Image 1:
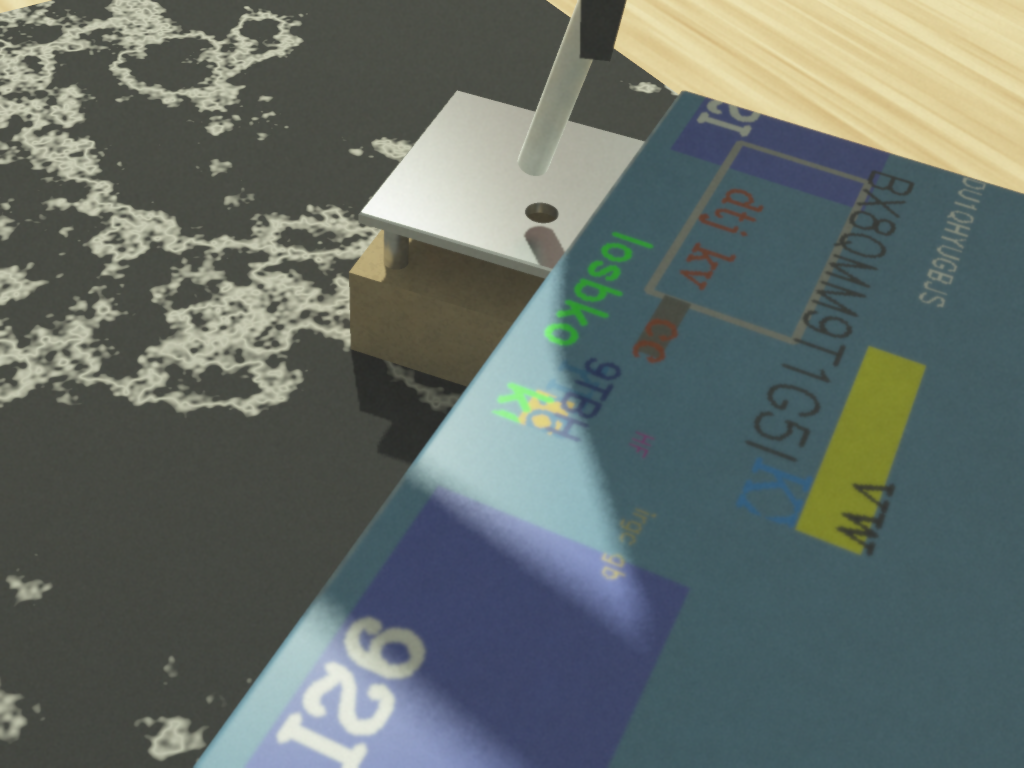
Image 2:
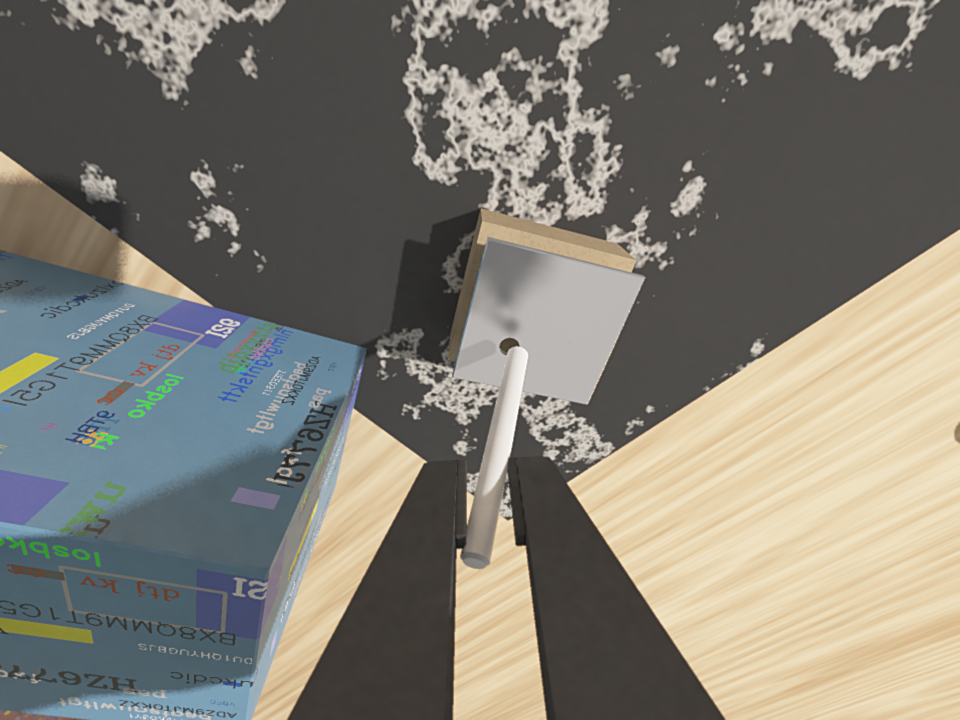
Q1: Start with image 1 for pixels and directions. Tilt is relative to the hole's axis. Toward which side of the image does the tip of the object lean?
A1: Left
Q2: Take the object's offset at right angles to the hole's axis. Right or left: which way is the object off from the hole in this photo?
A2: It's off to the left.
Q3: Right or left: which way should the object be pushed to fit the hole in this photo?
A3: It should be pushed to the right.
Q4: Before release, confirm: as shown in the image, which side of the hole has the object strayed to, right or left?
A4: Left
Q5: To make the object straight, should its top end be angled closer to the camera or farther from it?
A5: It should be angled farther from the camera.
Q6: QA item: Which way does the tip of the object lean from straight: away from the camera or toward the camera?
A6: The tip leans 13° away from the camera.
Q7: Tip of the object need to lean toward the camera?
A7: Yes
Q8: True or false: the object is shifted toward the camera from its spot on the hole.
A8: False
